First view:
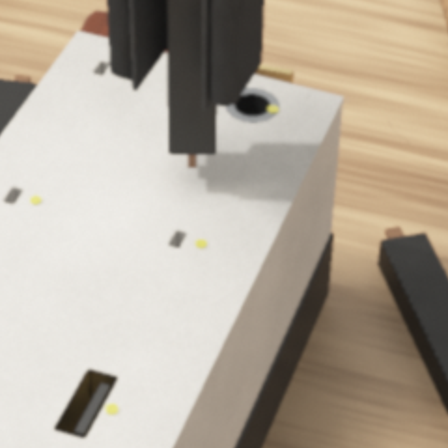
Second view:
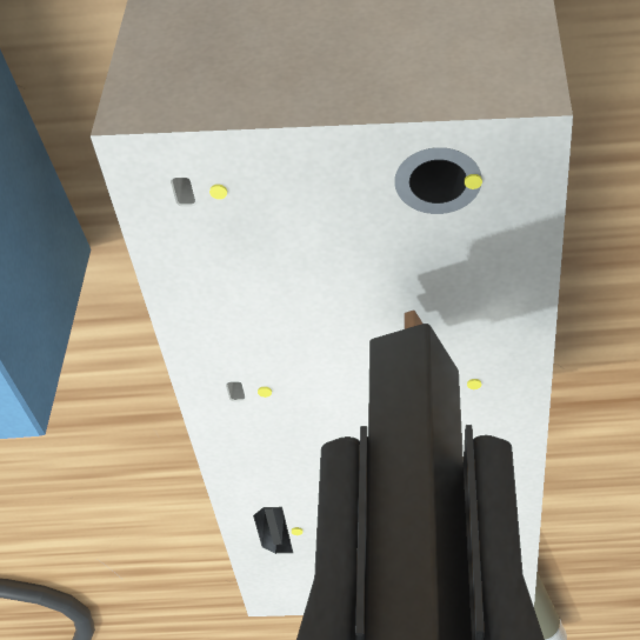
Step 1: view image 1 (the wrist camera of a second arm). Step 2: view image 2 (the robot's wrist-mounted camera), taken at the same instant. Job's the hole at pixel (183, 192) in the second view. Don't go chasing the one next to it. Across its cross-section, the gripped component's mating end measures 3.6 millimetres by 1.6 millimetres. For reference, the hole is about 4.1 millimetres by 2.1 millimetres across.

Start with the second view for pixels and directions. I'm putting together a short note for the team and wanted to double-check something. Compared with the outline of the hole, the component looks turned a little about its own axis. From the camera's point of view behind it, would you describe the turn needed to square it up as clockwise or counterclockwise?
Clockwise

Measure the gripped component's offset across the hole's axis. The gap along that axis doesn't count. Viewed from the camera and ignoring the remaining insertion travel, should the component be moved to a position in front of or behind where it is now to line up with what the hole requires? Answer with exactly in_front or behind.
in_front

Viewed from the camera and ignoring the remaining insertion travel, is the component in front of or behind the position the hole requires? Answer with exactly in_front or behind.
behind

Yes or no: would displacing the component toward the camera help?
Yes

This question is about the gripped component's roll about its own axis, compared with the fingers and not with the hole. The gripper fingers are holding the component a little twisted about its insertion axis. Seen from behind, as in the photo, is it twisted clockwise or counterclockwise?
Counterclockwise

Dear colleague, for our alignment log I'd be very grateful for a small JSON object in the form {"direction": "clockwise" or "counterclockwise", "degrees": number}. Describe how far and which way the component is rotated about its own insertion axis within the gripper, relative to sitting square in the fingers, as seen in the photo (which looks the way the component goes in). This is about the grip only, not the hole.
{"direction": "counterclockwise", "degrees": 23}

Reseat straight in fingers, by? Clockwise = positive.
+23°

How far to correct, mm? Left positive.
28.6 mm

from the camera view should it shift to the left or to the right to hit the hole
to the left

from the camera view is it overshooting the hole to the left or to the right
to the right
